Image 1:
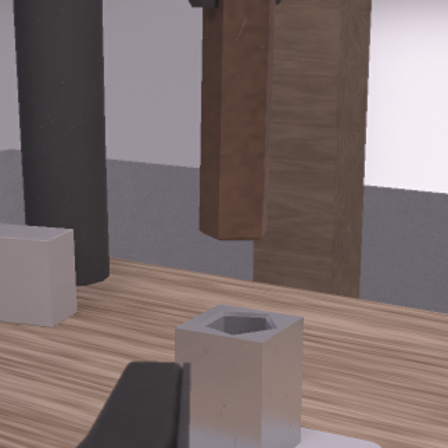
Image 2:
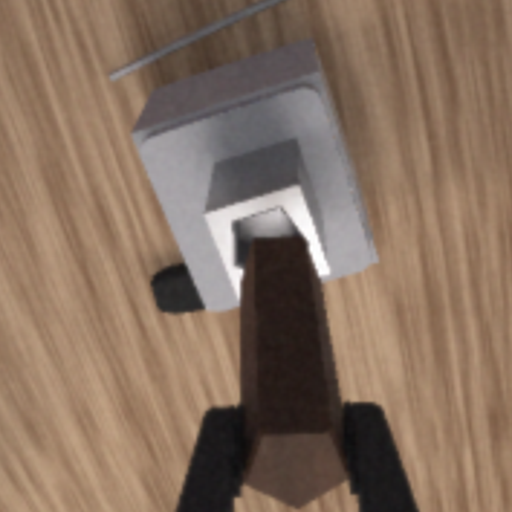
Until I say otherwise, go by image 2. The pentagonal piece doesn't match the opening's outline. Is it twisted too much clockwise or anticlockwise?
clockwise

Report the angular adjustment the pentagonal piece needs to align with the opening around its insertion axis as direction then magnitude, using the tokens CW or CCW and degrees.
CCW 17

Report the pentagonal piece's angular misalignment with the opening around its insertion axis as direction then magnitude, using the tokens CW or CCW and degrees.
CW 17

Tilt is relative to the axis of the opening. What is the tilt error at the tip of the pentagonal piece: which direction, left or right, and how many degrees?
Left, 2°

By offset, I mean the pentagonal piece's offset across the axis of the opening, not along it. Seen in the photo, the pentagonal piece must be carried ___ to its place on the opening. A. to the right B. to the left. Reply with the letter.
B

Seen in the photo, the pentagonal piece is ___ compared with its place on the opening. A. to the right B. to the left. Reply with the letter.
A

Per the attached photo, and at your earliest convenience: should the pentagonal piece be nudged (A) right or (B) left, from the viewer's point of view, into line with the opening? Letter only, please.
B

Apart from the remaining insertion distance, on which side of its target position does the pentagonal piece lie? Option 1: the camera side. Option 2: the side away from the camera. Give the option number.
1

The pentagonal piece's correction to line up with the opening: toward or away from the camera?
Away
